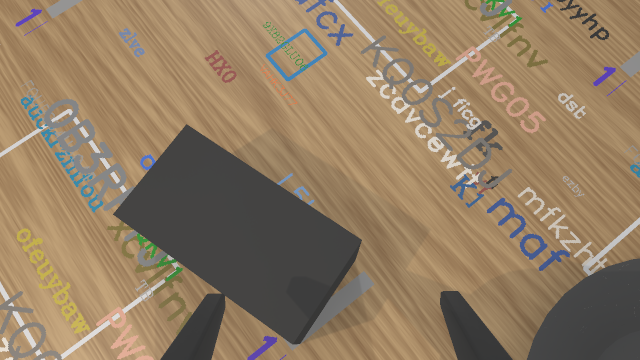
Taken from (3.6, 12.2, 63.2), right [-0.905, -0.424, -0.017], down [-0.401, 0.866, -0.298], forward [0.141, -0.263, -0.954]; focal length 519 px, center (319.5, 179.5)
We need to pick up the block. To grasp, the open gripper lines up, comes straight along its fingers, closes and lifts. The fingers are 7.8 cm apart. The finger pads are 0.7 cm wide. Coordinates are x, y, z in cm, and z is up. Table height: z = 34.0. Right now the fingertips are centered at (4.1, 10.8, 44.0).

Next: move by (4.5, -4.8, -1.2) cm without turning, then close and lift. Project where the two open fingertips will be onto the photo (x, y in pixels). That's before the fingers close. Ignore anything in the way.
(190, 151) and (375, 148)

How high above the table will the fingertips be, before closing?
8.8 cm

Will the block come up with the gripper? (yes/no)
no

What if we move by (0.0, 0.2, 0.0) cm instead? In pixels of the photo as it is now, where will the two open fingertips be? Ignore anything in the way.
(223, 305) and (438, 303)

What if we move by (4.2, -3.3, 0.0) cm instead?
(169, 176) and (368, 173)
